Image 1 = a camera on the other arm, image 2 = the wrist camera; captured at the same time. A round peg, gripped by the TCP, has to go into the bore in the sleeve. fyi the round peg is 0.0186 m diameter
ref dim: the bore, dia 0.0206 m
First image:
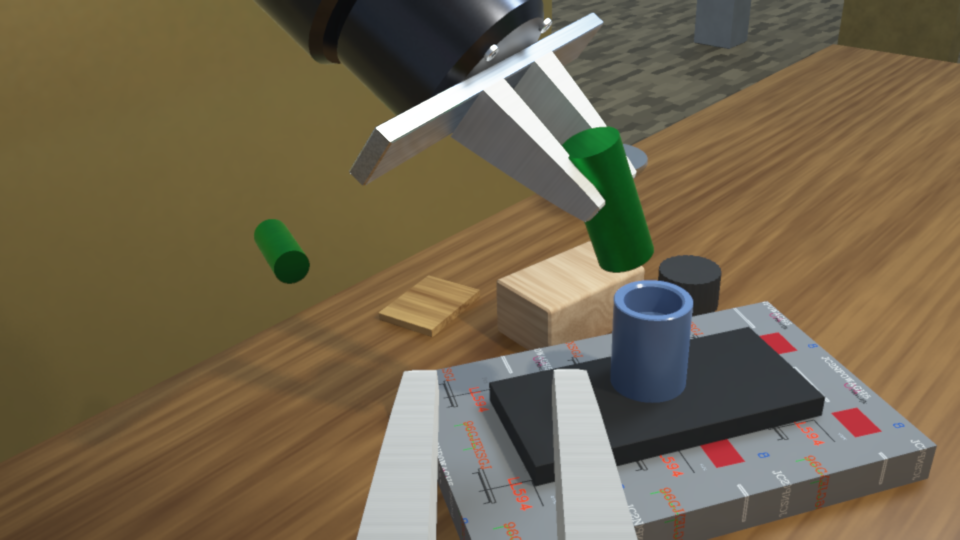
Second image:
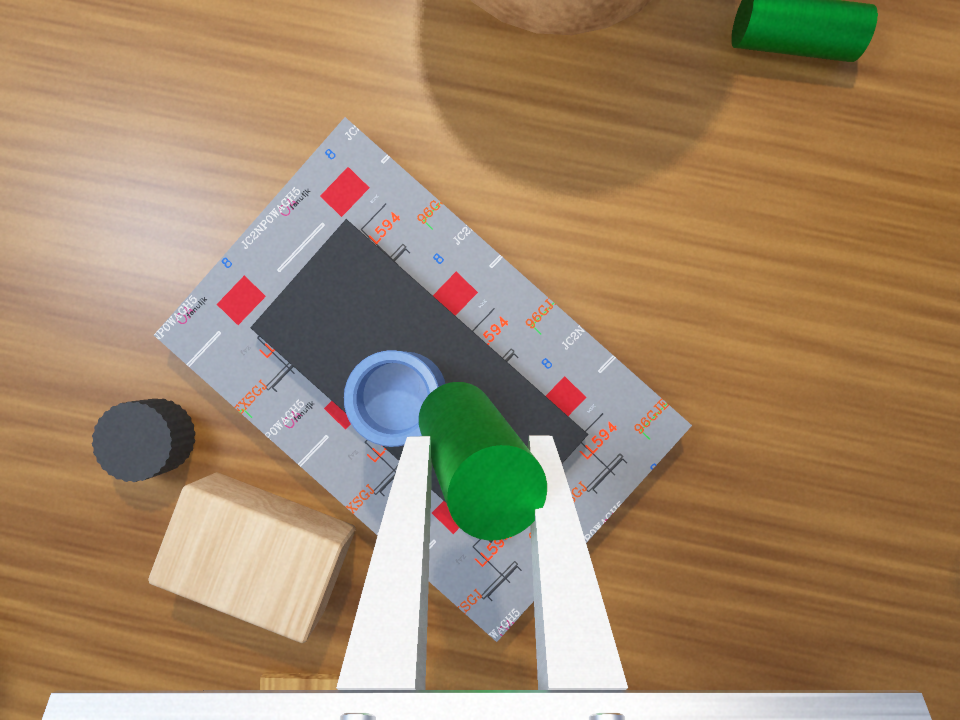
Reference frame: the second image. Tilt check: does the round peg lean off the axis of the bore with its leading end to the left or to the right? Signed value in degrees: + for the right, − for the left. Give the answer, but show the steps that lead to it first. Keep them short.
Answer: Leading end at [456, 418]
30 mm back along its center line: [482, 466]
If it were straight, that would be at [450, 432]
The difference has a component of 32.3 px to the right
At about 5.06 px/mm, that's 32.3 / 5.06 = 6.4 mm
Its back end leans asin(6.4 / 30) = 12° that way, so its leading end points to the left
=> -12
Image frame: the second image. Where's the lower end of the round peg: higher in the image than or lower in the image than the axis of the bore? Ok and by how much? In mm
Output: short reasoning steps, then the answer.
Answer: Leading end at [456, 418], bore at [391, 398]
Gap along the axis ≈ 25.9 mm
Pushed straight in, it lands at [459, 409]
Its miss has a component of 11.1 px toward the bottom of the picture
Scale that way ≈ 3.5 px/mm
Offset = 11.1 / 3.5 = 3.2 mm
=> lower, 3.2 mm
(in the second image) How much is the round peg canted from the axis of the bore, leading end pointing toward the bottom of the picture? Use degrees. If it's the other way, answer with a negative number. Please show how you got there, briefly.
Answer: Leading end at [456, 418]
30 mm back along its center line: [482, 466]
If it were straight, that would be at [450, 432]
The difference has a component of 34.6 px toward the bottom of the picture
At about 5.05 px/mm, that's 34.6 / 5.05 = 6.9 mm
Its back end leans asin(6.9 / 30) = 13° that way, so its leading end points toward the top of the picture
=> -13
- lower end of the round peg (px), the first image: [626, 255]
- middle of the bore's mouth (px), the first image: [653, 299]
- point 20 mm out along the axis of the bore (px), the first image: [656, 248]
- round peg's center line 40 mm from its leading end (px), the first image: [591, 149]
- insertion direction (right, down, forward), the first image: [0.04, 0.88, 0.48]
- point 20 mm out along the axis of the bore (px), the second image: [380, 403]
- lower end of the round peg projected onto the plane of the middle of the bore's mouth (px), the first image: [622, 322]
